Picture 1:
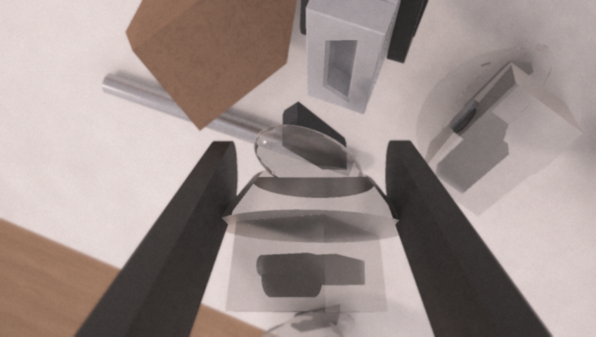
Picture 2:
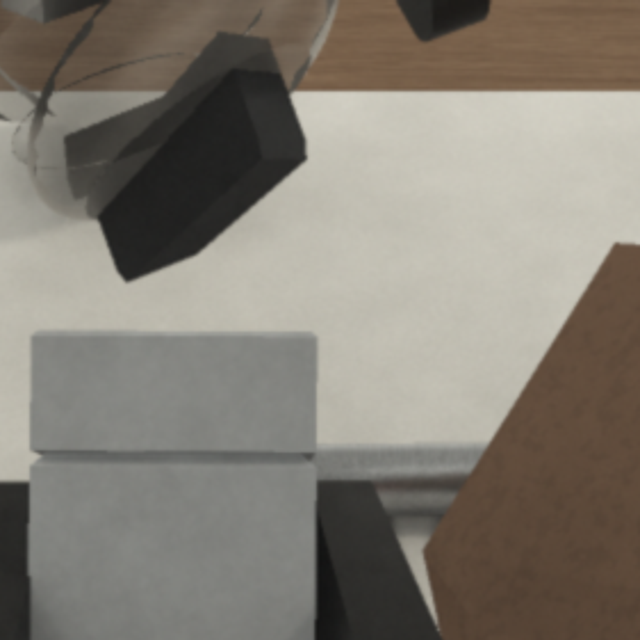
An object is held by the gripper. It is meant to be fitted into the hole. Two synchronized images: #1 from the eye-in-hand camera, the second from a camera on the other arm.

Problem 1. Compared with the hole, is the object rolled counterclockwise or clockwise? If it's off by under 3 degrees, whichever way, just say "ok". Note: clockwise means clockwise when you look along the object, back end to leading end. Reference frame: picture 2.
counterclockwise
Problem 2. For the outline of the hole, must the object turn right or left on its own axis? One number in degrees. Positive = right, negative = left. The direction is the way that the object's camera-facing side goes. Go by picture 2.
-25
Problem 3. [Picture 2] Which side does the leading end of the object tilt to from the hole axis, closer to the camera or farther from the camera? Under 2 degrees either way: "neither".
neither
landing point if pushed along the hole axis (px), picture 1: (330, 81)
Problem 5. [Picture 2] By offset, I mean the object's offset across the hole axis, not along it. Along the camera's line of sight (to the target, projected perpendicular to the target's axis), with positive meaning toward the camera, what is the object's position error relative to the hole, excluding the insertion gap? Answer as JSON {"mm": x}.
{"mm": -8}
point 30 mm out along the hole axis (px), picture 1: (299, 170)
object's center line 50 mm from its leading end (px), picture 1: (314, 309)
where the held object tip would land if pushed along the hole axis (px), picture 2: (216, 379)
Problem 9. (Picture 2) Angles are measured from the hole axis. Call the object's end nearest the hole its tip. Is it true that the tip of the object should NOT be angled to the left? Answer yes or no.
no
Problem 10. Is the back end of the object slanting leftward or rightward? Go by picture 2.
It slants leftward.
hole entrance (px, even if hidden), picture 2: (188, 368)
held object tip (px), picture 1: (314, 122)
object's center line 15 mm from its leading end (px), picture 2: (157, 54)
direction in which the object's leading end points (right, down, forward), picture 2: [0.34, 0.94, -0.02]
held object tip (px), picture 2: (217, 219)
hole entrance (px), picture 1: (339, 70)
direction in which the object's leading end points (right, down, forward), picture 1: [0.01, -0.96, 0.27]
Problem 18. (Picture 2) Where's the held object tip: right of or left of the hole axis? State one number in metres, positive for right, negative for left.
0.002
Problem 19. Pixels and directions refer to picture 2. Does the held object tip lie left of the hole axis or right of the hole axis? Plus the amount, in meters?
right, 0.002 m
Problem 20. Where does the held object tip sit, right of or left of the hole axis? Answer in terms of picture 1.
left
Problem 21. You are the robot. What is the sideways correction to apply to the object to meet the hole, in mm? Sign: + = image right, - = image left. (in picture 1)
+1 mm
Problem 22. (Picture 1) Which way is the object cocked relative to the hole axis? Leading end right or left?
left
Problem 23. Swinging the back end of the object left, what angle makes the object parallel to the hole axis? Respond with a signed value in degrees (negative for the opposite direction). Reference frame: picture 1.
21
